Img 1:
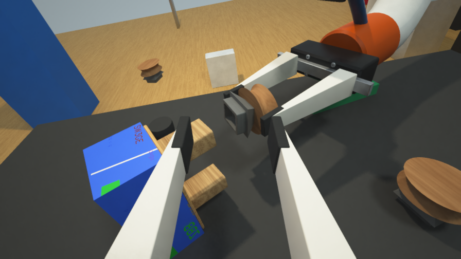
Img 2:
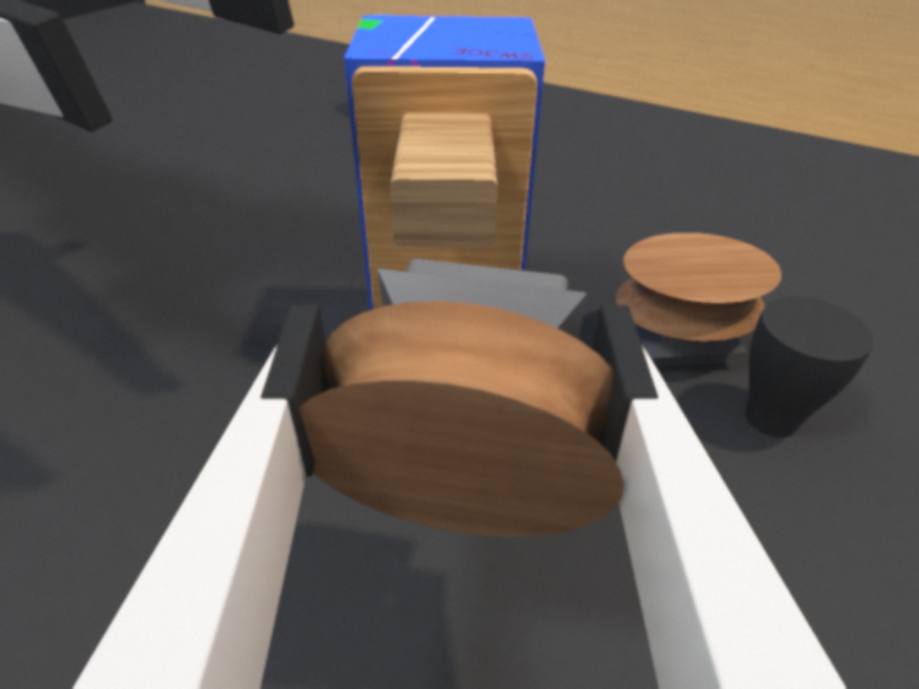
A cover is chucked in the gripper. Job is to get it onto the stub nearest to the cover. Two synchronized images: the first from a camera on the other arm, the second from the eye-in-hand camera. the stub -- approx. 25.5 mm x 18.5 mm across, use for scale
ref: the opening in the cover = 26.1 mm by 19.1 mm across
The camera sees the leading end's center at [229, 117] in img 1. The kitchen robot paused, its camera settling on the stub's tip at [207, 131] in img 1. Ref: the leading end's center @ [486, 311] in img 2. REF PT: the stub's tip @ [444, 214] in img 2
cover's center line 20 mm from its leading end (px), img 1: [247, 111]
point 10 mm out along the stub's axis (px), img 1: [216, 126]
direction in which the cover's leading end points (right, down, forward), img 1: [-0.91, 0.30, -0.30]
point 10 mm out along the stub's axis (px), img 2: [443, 236]
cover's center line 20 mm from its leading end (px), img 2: [470, 383]
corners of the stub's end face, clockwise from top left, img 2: [389, 178], [498, 180], [494, 247], [393, 246]
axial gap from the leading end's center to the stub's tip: 30.6 mm
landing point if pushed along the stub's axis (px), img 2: [482, 236]
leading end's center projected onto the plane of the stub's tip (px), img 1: [203, 131]
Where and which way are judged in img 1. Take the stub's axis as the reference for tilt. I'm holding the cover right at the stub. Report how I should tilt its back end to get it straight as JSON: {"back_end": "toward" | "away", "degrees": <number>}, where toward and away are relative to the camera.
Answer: {"back_end": "away", "degrees": 4}
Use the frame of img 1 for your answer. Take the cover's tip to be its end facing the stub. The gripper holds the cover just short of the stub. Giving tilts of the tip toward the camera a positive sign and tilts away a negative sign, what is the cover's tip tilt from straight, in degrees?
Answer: -4°
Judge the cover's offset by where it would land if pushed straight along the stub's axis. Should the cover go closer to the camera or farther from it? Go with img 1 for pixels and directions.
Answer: Closer
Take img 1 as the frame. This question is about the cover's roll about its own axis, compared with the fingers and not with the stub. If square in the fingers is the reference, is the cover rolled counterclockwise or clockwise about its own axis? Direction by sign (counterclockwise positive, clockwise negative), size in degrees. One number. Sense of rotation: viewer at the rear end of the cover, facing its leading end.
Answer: 1
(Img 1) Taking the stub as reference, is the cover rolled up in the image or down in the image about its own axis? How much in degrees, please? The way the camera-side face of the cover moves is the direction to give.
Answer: 1° down
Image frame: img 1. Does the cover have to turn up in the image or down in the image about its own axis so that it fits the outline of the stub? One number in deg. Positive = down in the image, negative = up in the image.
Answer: -1
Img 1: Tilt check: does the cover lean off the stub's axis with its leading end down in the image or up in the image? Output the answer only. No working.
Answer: up
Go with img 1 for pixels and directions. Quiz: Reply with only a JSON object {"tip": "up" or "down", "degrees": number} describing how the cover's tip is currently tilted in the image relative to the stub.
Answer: {"tip": "up", "degrees": 12}
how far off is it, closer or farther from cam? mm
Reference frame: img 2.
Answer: farther, 6.2 mm
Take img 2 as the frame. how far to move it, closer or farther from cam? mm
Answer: closer, 6.2 mm
